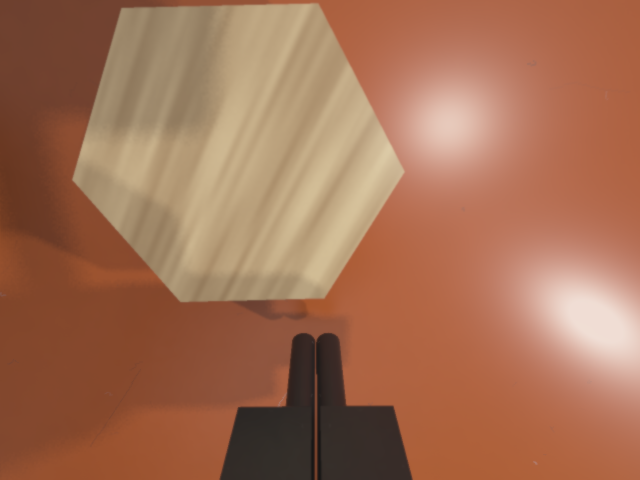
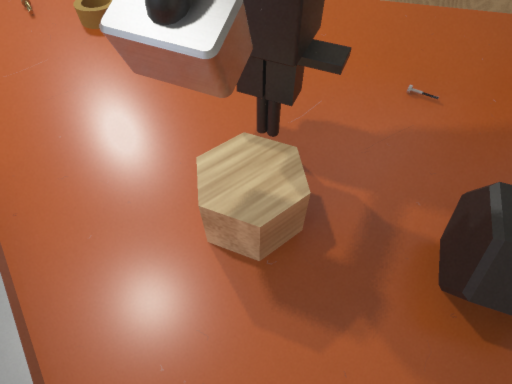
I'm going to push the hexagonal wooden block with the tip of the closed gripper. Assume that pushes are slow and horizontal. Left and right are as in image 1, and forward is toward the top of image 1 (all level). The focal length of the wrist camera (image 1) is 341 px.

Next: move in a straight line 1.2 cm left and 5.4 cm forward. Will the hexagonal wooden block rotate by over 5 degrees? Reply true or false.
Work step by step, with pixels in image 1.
The push goes from (315, 341) to (275, 198).
In image 1, it goes mostly up.
The center of mass is at (254, 161). Projected to the push's height, it's at (260, 155).
The push's line passes through the center of mass.
Pushing up, through the center of mass, slides it with almost no turn.
Answer: false
